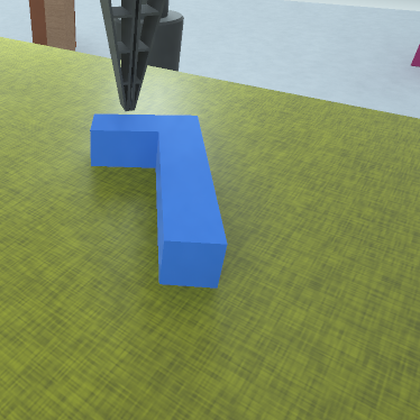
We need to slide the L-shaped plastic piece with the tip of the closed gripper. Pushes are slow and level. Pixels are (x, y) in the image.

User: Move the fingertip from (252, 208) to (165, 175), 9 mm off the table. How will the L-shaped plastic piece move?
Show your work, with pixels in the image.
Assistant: In the image, it goes mostly left.
The center of mass is at (165, 172). Projected to the push's height, it's at (165, 178).
The push's line passes through the center of mass.
Pushing left, through the center of mass, slides it with almost no turn.
Answer: It slides along with almost no turn.
